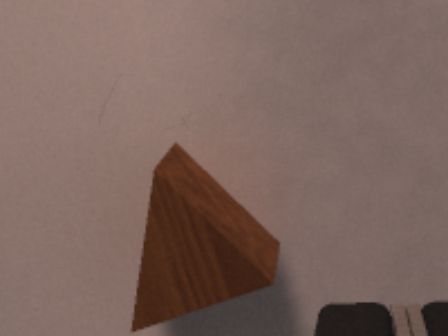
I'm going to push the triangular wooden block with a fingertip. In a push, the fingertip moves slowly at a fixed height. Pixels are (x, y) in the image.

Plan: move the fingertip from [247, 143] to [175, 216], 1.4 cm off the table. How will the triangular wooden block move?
It slides, and turns counterclockwise by about 45° (seen from above).
